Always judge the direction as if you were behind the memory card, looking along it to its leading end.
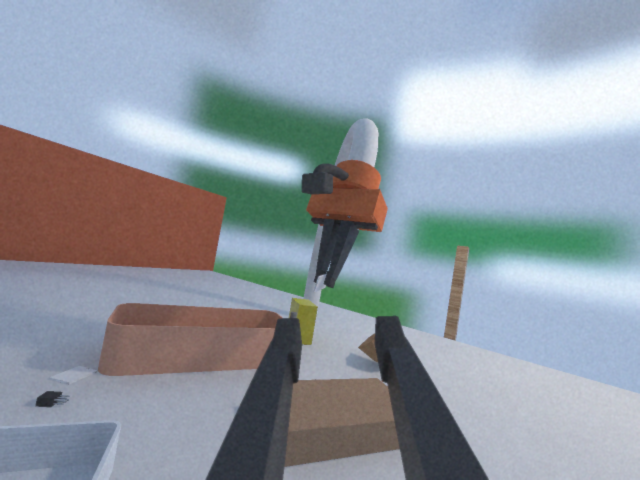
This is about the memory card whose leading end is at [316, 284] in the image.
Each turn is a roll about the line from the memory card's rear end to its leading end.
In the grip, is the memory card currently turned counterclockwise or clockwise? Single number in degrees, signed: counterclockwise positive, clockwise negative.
17

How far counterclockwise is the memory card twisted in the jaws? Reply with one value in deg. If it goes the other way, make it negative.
17
